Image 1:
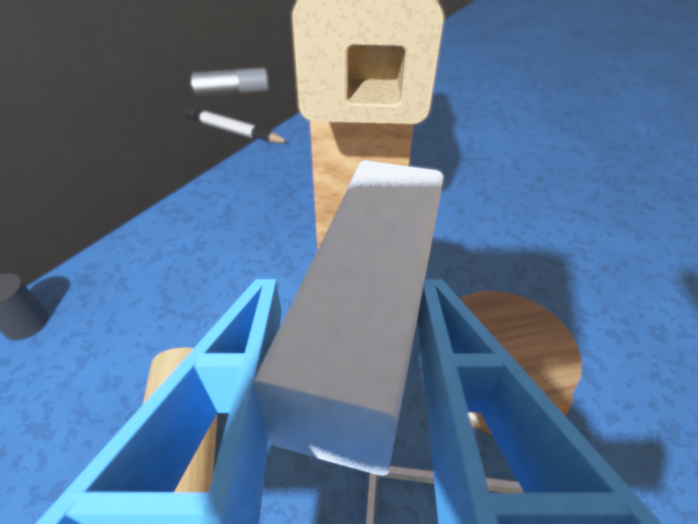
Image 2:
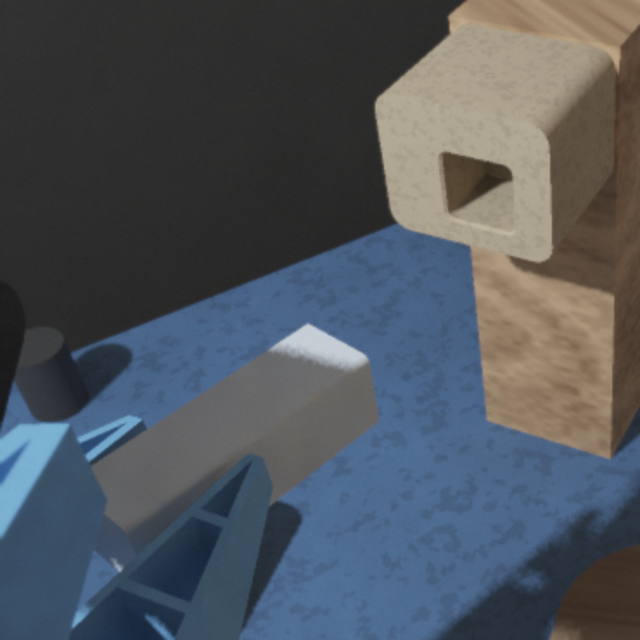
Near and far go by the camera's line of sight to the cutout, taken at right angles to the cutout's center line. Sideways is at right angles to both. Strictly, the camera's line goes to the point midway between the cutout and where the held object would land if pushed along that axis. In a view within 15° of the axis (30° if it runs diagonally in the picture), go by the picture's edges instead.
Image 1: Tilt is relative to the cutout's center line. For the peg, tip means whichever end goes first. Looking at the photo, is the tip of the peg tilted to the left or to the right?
To the right.
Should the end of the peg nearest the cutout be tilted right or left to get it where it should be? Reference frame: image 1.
left
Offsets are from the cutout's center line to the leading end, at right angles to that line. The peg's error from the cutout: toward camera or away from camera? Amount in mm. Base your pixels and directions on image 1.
Away from camera, 1.4 mm.
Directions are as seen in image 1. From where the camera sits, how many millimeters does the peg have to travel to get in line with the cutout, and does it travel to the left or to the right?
3.5 mm, to the left
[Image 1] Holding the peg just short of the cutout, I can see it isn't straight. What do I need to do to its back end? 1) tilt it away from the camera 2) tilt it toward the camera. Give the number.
1
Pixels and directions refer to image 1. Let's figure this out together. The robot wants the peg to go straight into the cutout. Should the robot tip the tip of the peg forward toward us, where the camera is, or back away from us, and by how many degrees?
Forward toward us, 4 degrees.
